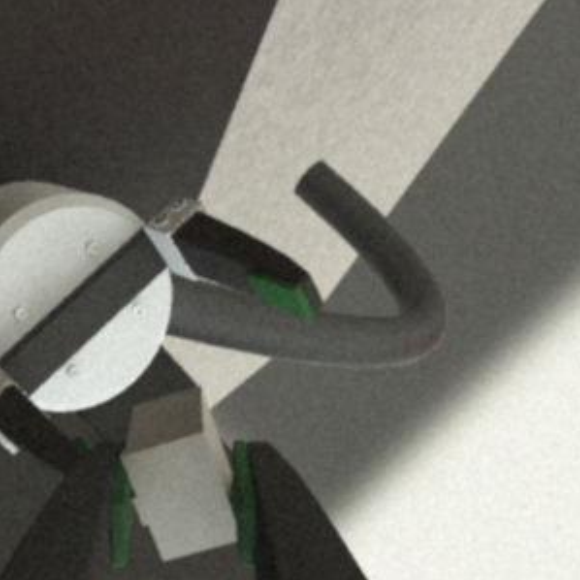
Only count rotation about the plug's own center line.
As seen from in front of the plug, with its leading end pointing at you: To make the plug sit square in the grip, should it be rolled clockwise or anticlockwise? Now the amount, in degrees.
18.5 degrees anticlockwise
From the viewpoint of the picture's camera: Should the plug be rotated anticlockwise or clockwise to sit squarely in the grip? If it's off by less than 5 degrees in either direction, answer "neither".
Clockwise
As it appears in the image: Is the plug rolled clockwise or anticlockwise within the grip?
Anticlockwise
